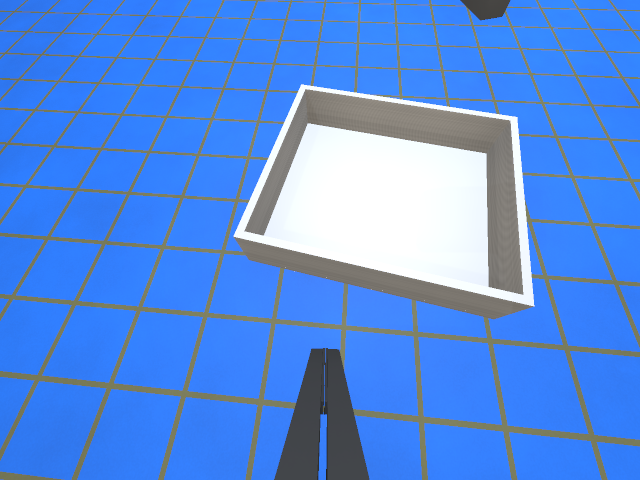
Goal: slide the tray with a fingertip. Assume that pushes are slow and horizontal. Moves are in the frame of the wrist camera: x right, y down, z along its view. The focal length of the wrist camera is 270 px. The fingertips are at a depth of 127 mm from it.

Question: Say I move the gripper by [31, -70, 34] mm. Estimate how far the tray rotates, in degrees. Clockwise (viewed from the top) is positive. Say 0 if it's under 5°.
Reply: 0
